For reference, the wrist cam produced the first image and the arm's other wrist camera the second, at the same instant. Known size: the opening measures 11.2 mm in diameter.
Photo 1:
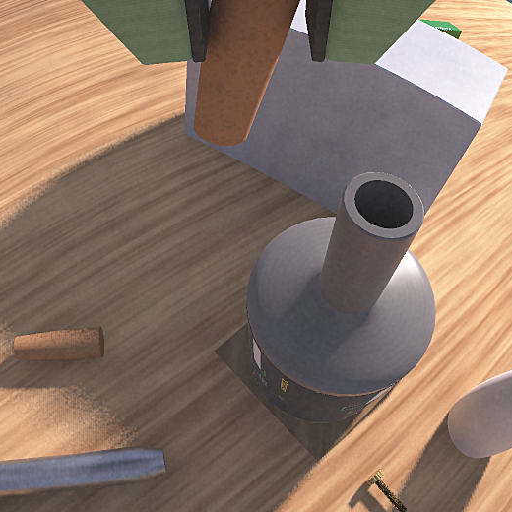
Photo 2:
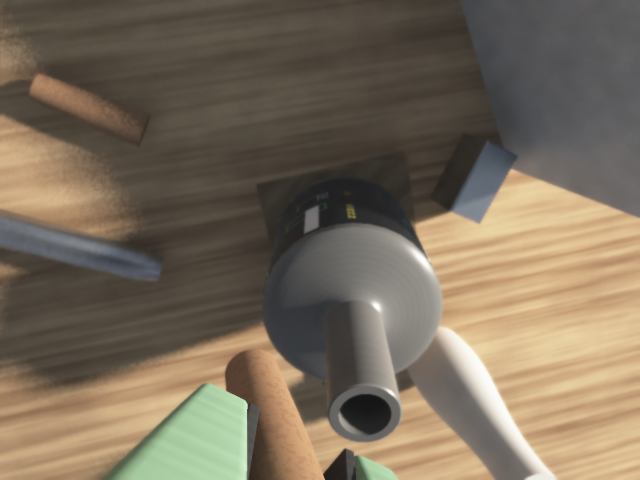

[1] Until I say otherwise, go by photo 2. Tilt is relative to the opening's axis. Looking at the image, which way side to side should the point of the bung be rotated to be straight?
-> Right
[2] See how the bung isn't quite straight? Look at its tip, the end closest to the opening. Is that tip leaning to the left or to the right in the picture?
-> Left
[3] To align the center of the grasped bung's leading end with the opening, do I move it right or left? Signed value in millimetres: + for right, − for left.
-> +21.8
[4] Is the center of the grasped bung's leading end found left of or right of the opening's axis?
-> left
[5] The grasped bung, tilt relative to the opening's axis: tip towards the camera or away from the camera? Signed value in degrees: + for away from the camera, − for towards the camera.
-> -1
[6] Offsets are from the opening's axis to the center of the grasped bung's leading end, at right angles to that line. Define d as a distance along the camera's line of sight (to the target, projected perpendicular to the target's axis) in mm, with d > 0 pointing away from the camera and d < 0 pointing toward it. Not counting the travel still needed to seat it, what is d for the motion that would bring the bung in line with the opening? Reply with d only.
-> 20.2
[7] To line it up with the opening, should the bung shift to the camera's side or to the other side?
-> the other side
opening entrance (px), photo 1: x=384, y=203
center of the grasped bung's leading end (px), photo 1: x=221, y=128
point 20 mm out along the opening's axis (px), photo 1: x=415, y=127
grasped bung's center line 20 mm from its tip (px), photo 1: x=249, y=21
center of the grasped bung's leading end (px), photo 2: x=251, y=371
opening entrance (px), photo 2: x=365, y=415
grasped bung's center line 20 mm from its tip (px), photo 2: x=273, y=460
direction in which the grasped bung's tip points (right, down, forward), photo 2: [-0.28, -0.38, 0.88]
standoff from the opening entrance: 12.1 mm
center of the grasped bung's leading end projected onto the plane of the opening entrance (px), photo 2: x=259, y=332
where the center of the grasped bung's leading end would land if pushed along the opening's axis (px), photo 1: x=225, y=174
